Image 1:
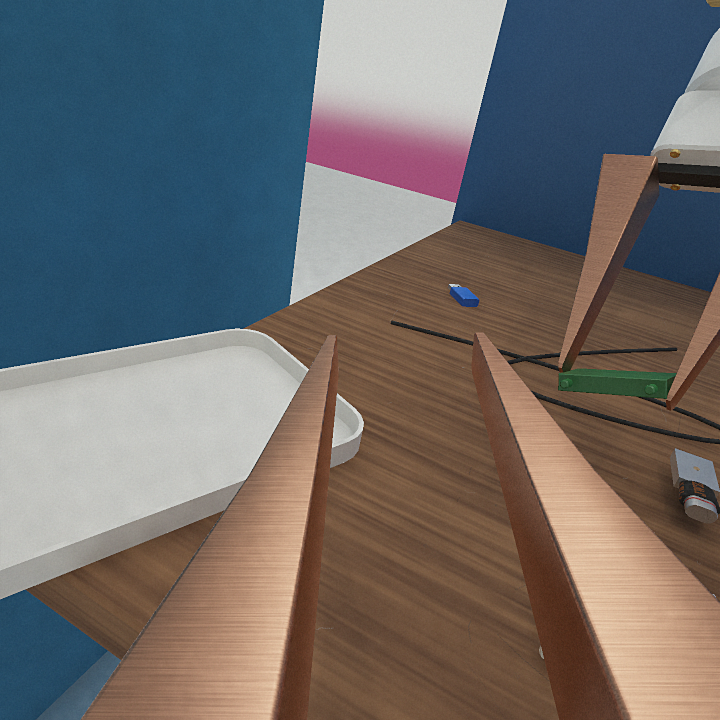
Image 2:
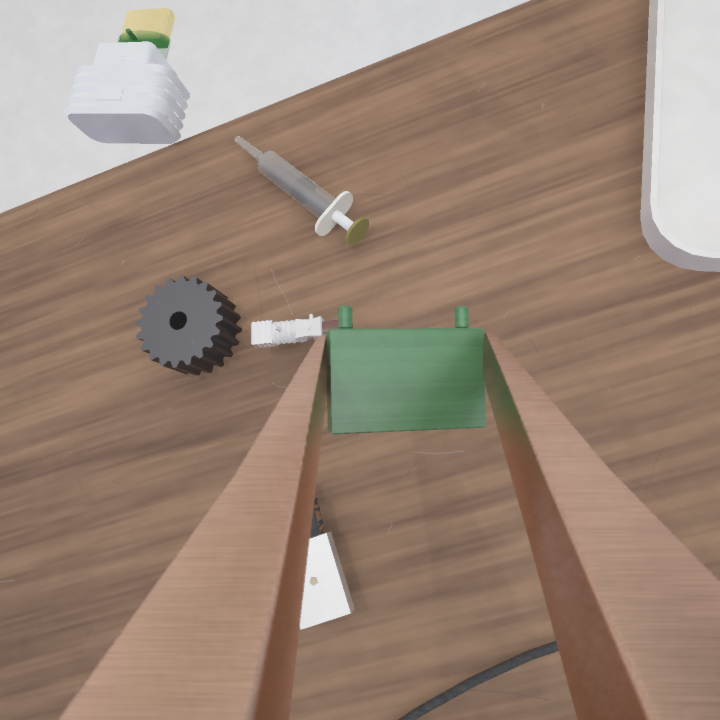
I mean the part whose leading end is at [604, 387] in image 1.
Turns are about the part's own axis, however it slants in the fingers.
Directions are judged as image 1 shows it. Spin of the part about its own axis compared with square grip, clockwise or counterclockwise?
Counterclockwise
